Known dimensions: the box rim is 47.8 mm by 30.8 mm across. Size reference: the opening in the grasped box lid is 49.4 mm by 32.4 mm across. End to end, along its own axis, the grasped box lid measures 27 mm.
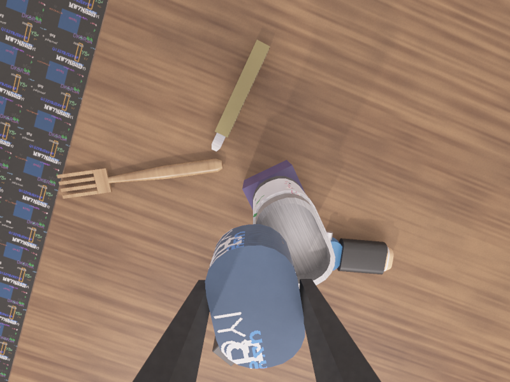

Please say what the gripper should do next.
Twist the grasped box lid 16° counterclockwise, as seen from its back end. Shift the grasped box lid 21.5 mm right and 9.7 mm towards the camera. Then guide it straight on.
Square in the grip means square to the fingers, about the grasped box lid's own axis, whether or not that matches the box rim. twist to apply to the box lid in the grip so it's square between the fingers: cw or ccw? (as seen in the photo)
cw
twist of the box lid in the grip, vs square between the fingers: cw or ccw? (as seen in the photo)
ccw
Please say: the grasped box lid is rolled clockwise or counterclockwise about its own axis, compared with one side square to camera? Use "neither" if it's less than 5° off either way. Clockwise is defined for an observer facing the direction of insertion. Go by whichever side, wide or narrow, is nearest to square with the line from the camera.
counterclockwise
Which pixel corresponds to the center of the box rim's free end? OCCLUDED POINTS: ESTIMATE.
(295, 244)
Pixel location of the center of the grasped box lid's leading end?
(255, 277)
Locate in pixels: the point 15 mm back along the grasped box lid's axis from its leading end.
(255, 294)
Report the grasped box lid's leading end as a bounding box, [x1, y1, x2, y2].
[214, 224, 295, 326]
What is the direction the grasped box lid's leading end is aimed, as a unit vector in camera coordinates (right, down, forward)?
[0.00, -0.20, 0.98]
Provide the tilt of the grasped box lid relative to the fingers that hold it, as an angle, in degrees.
0
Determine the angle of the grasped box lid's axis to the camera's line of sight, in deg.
27
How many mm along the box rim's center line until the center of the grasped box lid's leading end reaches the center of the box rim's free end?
7.7 mm
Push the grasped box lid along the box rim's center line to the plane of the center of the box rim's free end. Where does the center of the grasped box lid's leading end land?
(255, 270)
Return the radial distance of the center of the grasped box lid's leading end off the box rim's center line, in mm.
23.6
